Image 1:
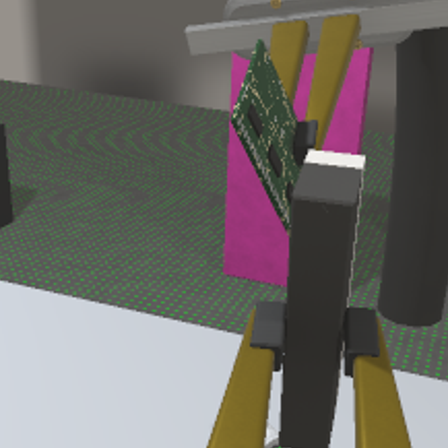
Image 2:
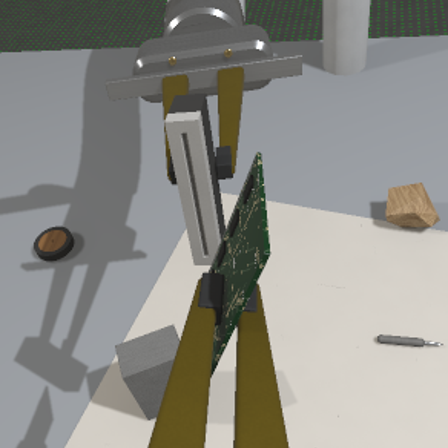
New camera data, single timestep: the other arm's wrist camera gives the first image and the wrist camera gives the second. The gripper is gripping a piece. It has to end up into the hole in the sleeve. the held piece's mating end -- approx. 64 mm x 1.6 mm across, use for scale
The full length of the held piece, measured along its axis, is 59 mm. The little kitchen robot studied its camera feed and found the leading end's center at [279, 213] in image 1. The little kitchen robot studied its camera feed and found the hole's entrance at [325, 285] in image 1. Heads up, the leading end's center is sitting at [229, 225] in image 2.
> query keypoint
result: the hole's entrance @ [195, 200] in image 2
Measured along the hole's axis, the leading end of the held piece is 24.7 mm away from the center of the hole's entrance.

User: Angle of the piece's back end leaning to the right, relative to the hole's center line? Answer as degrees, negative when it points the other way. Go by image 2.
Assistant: 3

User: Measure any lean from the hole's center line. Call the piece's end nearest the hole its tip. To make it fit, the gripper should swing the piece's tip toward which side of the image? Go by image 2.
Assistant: Right

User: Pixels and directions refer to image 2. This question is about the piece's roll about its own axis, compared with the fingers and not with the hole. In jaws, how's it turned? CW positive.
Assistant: +14°

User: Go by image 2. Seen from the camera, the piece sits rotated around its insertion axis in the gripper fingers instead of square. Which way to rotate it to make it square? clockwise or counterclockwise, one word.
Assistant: counterclockwise

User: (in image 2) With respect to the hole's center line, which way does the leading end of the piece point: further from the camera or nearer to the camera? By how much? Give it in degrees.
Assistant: further, 7°

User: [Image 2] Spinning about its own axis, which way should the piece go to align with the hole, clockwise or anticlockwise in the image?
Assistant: It should go anticlockwise.

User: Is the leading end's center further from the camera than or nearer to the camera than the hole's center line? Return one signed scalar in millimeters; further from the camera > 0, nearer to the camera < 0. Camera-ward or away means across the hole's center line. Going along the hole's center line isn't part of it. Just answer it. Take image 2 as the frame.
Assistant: -10.3

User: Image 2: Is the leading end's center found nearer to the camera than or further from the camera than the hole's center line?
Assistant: nearer

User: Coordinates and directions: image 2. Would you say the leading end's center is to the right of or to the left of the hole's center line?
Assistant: right
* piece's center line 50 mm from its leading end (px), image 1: [294, 132]
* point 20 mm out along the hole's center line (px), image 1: [334, 246]
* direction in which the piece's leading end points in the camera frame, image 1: [-0.11, 0.62, -0.78]
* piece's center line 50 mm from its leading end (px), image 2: [227, 317]
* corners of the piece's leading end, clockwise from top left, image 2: [255, 154], [260, 155], [206, 285], [203, 284]
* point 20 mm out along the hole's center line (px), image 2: [188, 230]
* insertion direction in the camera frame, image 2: [0.13, -0.64, 0.76]
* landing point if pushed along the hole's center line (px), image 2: [234, 188]
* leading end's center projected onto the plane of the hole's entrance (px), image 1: [261, 258]

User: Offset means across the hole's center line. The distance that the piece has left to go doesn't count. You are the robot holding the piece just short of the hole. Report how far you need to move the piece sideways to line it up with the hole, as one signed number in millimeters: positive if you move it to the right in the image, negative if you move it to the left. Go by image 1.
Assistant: +18.0 mm

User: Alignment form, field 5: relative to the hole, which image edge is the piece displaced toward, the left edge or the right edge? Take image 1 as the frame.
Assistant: Left edge

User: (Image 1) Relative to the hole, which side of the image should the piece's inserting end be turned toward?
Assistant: Left
